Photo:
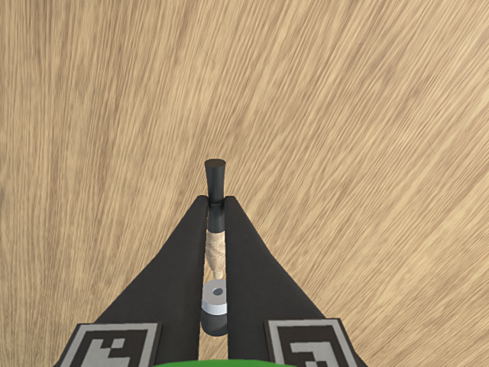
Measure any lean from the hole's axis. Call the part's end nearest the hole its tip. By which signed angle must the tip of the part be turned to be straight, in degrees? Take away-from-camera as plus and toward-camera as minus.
-2°
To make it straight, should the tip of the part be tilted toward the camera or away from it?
The tip should be tilted 2° toward the camera.
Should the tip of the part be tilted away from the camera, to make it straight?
No
